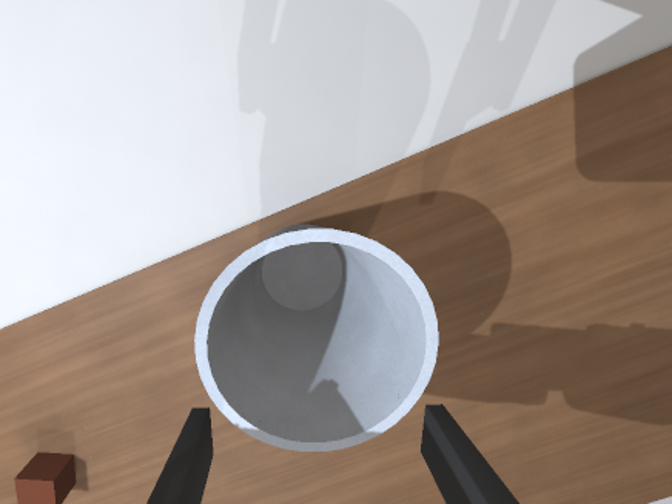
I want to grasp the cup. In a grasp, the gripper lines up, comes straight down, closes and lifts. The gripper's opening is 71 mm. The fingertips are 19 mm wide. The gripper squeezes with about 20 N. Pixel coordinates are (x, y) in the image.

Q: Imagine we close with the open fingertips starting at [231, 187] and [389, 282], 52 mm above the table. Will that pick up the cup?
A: No.
